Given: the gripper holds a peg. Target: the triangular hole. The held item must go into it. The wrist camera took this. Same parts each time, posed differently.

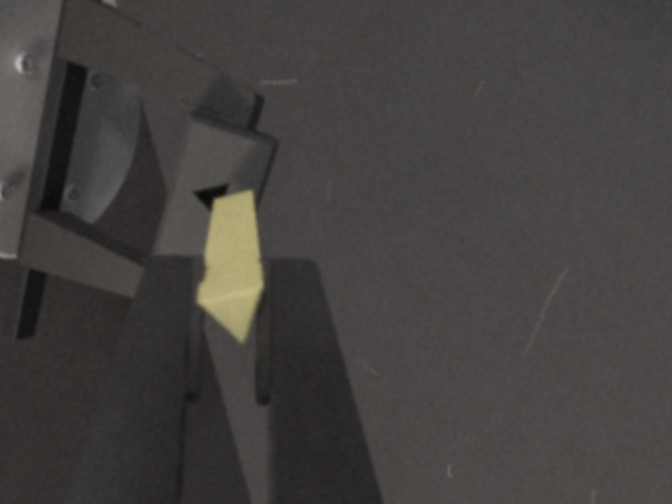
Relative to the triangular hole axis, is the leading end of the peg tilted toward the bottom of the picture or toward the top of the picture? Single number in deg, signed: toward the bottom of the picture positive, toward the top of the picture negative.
-1
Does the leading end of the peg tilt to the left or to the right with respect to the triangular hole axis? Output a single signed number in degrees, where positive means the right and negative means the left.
2
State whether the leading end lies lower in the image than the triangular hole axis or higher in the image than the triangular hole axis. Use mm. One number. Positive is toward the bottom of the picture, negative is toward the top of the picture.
1

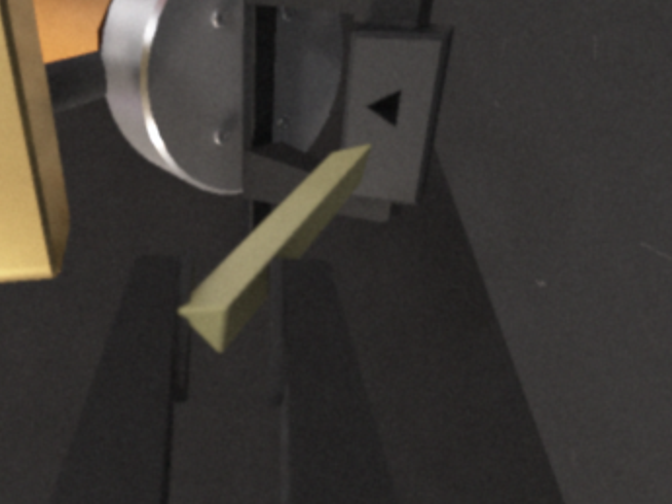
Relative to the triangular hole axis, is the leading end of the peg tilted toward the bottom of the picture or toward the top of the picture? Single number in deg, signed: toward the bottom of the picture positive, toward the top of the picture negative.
-3
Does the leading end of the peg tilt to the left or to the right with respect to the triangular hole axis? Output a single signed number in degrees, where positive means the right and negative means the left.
6
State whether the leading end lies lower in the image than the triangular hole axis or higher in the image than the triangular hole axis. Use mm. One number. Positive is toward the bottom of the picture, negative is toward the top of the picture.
4

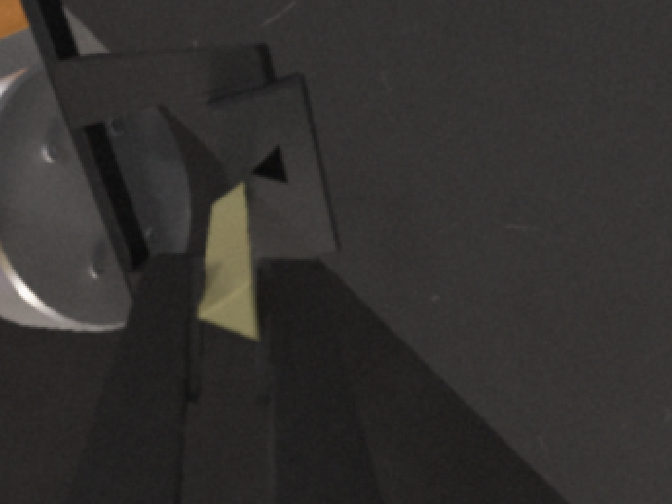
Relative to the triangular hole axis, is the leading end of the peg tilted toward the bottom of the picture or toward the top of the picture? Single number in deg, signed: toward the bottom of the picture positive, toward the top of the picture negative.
1
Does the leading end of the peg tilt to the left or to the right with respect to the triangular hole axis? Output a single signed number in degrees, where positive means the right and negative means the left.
0
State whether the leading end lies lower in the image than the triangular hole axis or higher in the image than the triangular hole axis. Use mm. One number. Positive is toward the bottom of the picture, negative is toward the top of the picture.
7

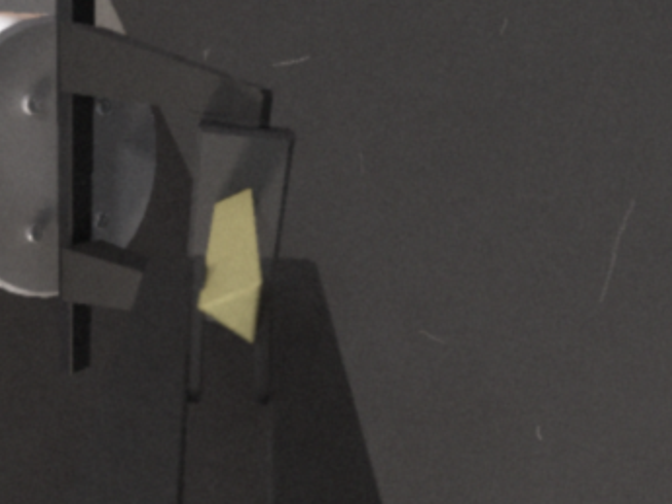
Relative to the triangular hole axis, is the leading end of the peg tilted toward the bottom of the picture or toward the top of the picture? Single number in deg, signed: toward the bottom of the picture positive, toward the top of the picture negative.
0
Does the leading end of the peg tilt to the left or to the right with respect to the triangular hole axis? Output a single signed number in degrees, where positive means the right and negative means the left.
0
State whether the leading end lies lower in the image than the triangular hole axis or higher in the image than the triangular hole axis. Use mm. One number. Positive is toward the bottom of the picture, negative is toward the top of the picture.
0

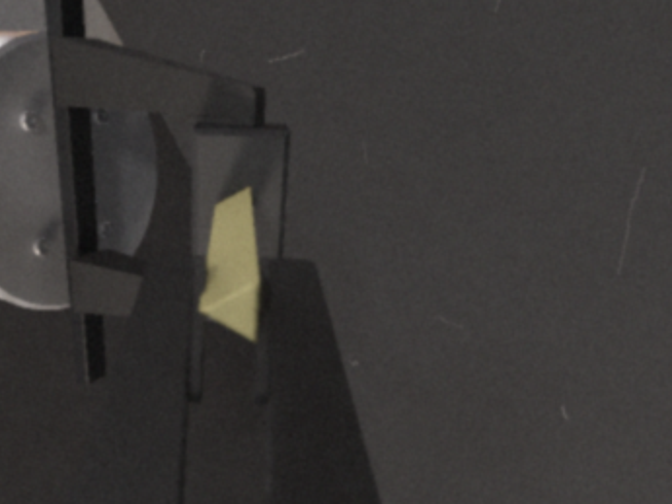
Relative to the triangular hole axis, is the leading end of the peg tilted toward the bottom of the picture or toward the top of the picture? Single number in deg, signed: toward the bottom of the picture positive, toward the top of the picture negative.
0
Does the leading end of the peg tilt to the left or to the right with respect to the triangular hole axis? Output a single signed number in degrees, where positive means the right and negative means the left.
0
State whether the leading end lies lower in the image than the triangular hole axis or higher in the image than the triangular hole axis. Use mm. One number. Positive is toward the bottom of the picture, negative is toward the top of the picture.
0

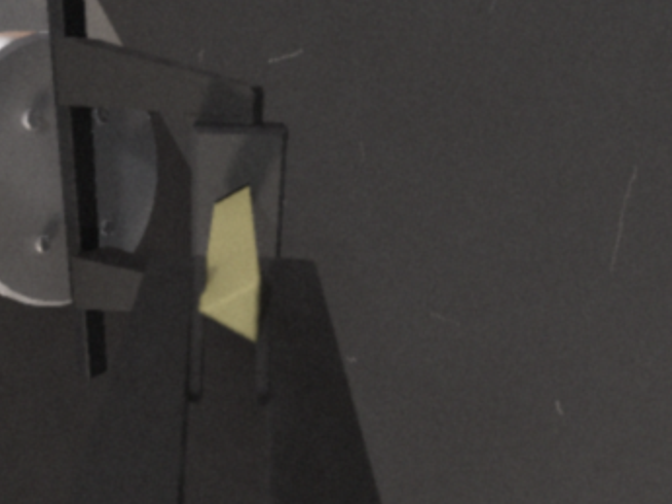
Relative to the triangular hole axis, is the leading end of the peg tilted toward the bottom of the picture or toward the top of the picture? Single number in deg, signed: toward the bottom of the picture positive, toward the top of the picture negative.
0
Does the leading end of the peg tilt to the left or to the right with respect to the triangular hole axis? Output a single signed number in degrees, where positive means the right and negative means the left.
0
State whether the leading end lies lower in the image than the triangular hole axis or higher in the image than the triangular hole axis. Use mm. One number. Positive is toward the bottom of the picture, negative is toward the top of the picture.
0

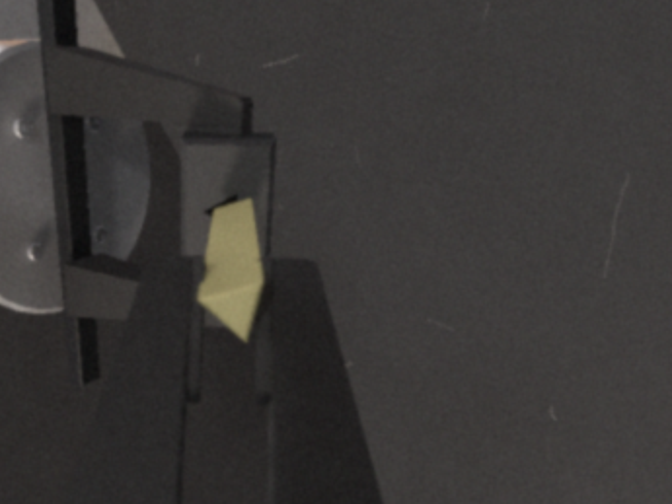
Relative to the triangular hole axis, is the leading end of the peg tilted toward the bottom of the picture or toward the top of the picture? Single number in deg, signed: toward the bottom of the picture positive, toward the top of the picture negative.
2
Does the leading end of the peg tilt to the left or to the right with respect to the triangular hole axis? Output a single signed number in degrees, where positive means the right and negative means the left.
0
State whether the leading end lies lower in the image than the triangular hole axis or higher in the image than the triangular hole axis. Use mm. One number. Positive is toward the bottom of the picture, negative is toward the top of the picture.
0

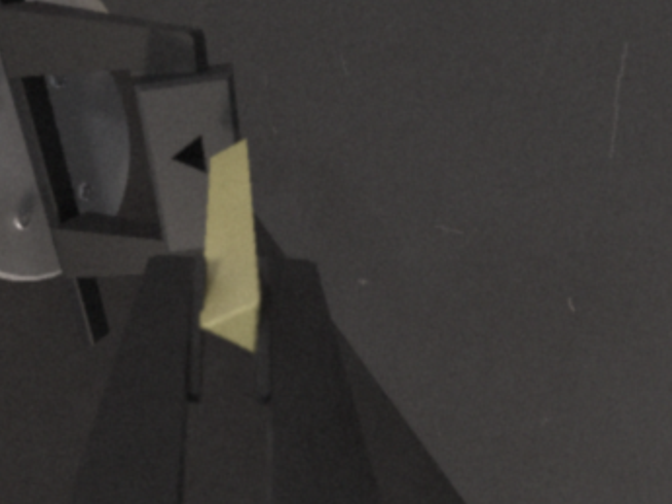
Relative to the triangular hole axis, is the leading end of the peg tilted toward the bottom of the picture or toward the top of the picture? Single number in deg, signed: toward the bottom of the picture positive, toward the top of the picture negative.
-5
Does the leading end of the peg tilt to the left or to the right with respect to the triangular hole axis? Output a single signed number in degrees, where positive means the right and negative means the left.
0
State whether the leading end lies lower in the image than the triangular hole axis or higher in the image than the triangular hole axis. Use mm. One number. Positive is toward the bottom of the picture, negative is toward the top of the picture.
-1
